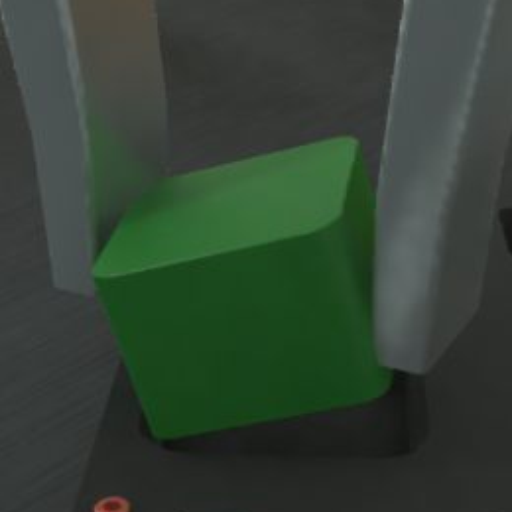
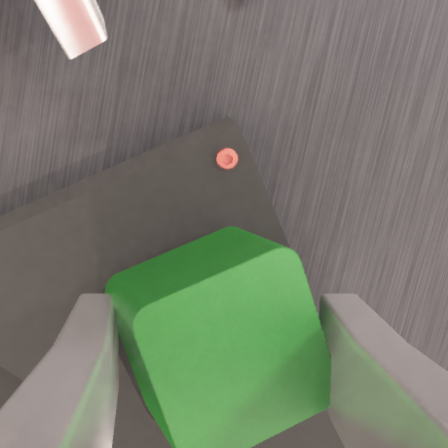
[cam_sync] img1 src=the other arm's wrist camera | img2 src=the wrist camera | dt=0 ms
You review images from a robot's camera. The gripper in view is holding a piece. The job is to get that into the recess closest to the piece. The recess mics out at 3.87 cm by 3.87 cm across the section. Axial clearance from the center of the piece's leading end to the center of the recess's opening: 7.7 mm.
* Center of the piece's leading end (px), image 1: (281, 360)
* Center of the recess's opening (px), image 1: (286, 382)
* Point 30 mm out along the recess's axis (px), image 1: (288, 202)
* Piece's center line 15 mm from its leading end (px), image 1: (252, 271)
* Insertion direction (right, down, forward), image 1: [0.01, 0.90, 0.43]
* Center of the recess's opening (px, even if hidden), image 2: (203, 332)
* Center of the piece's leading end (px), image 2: (196, 319)
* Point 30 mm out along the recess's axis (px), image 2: (215, 398)
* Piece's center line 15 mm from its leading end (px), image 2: (220, 341)
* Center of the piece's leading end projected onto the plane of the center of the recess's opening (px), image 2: (194, 306)
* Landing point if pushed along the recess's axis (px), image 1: (281, 405)

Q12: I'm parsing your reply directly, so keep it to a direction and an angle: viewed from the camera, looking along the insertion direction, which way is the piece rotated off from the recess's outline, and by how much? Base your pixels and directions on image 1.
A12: clockwise 5°

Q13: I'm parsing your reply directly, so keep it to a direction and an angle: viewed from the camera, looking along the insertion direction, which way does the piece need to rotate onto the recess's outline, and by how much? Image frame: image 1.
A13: counterclockwise 5°

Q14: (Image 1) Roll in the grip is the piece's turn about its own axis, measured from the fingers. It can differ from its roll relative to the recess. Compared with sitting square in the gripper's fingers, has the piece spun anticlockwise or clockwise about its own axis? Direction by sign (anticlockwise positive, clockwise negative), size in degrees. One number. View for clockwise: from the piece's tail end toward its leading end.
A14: 20

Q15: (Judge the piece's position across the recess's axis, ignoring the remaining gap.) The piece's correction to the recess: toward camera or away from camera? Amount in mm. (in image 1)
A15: Away from camera, 7 mm.

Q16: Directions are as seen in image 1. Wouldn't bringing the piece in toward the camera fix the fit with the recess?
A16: No

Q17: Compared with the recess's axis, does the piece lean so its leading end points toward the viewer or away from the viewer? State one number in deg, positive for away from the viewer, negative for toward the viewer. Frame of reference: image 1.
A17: -1

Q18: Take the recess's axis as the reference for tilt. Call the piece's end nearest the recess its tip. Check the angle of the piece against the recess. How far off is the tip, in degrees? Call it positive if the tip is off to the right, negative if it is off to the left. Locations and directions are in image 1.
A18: +17°
